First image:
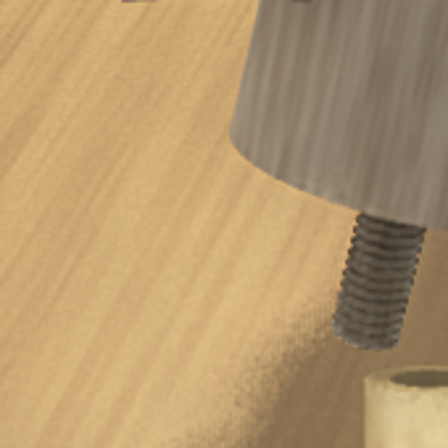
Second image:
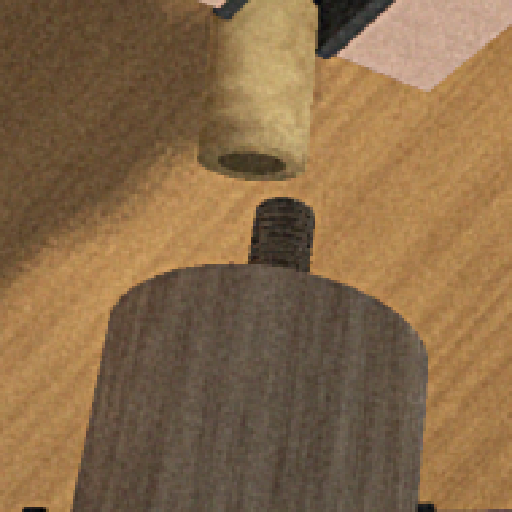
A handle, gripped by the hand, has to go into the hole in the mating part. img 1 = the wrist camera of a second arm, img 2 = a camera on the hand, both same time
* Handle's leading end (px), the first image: (364, 335)
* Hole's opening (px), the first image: (428, 378)
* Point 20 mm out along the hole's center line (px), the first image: (428, 135)
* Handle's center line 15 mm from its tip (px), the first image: (404, 166)
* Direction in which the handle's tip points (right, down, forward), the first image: [-0.23, 0.94, 0.24]
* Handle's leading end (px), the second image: (285, 213)
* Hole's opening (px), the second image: (252, 163)
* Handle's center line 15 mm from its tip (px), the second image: (266, 351)
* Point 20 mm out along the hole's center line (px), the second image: (233, 377)
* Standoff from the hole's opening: 3.3 mm
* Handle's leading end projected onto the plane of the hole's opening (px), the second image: (288, 180)
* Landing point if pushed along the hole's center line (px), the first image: (364, 375)
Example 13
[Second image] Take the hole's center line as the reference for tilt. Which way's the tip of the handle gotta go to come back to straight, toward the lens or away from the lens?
Toward
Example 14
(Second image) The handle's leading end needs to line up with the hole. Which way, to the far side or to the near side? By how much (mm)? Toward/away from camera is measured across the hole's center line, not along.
4.2 mm to the near side
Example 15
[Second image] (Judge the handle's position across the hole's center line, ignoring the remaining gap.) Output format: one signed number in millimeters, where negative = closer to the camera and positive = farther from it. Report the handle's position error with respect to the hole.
4.2
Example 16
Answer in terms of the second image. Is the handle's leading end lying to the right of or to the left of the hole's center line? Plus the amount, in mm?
3.6 mm right
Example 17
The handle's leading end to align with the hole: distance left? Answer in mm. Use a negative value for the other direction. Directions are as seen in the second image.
3.6
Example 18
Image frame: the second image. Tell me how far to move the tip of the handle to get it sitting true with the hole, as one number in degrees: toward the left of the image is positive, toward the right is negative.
3.1°
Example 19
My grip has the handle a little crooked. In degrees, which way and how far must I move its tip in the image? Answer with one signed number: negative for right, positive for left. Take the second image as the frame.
3.1°
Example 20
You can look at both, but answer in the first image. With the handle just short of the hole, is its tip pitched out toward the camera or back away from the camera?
Back away from the camera
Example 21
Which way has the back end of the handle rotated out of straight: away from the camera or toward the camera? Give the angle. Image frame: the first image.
Toward the camera, 13.3°
